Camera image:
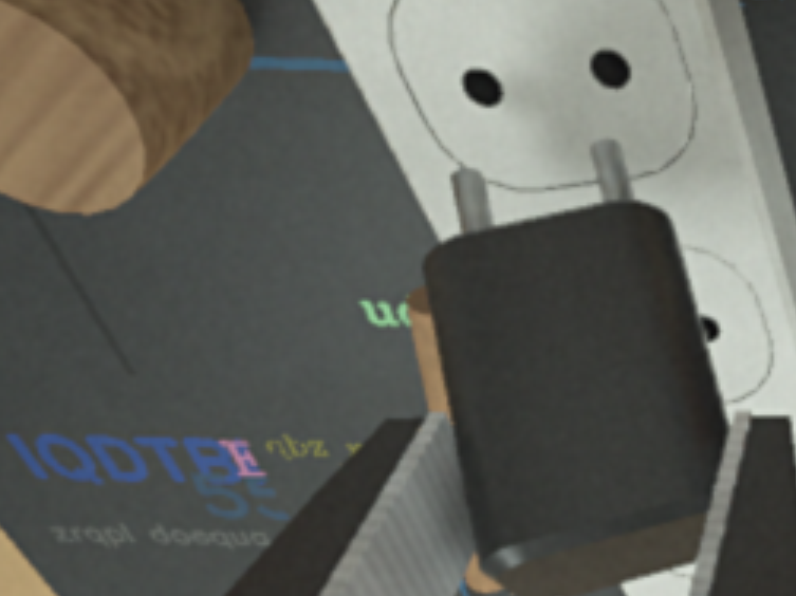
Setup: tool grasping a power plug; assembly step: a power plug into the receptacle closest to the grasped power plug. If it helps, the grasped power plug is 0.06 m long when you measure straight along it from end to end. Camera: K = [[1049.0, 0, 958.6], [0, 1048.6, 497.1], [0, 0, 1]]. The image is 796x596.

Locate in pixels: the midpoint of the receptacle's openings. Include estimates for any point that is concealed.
(546, 78)
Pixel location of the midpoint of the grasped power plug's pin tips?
(536, 160)
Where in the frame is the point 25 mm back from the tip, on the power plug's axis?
(572, 314)
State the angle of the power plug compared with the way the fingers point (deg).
34
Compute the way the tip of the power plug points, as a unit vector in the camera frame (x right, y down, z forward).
[-0.30, -0.91, 0.28]
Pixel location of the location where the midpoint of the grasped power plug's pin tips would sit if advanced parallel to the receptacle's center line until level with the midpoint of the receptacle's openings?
(556, 130)
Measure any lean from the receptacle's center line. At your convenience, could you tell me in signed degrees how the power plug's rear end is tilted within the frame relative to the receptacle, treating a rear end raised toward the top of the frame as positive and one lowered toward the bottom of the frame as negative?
-28°
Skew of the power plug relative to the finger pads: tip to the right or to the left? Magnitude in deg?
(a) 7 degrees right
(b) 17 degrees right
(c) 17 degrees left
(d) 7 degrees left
c
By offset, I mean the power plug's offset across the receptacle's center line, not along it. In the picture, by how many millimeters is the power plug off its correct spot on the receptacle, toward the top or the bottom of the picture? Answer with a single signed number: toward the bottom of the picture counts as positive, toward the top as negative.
+8 mm
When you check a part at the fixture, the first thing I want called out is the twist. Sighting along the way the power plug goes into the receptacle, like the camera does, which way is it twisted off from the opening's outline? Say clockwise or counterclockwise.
clockwise
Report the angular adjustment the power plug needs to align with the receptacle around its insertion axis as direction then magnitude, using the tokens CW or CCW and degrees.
CCW 7
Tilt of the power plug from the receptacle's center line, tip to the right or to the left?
Left
